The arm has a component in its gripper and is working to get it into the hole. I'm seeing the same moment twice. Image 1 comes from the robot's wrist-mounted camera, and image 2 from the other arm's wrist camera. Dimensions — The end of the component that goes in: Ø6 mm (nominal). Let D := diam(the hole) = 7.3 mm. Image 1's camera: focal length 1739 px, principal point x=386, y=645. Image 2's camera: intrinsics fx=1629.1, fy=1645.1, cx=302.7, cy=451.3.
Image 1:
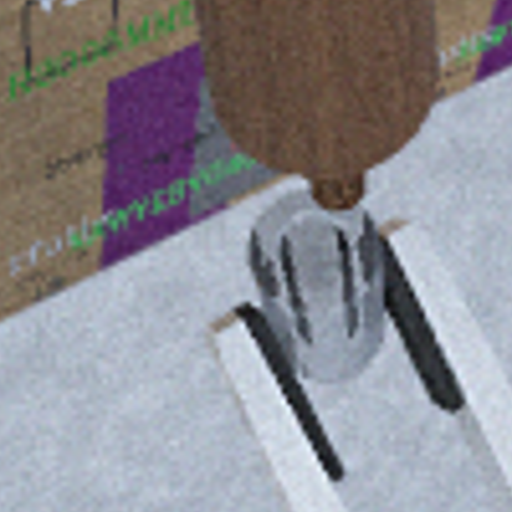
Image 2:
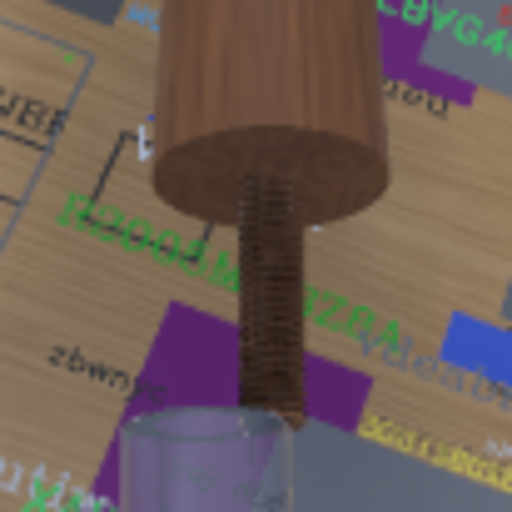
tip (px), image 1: x=338, y=187
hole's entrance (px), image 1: x=314, y=249
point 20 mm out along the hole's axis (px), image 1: x=300, y=170
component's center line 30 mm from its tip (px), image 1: x=316, y=23
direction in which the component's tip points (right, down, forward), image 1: [0.04, 0.21, 0.98]
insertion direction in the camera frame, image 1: [0.02, 0.14, 0.99]
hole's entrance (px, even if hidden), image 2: x=205, y=424
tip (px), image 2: x=272, y=425
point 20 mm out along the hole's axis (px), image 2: x=198, y=191
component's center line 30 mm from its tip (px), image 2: x=269, y=100
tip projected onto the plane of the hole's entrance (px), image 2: x=273, y=432
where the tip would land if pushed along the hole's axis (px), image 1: x=338, y=189
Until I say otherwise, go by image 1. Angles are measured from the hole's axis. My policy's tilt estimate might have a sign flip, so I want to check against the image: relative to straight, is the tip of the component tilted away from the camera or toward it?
The tip is tilted toward the camera.
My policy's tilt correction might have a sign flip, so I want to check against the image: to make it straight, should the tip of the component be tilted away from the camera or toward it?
The tip should be tilted away from the camera.
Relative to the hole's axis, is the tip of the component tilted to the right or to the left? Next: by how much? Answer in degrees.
0°
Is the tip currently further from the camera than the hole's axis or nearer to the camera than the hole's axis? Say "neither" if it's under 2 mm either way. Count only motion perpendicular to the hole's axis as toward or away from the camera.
further
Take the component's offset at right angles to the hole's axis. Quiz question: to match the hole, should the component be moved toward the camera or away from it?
Toward it
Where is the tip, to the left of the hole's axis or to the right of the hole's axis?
right
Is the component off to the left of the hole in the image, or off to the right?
It's off to the right.
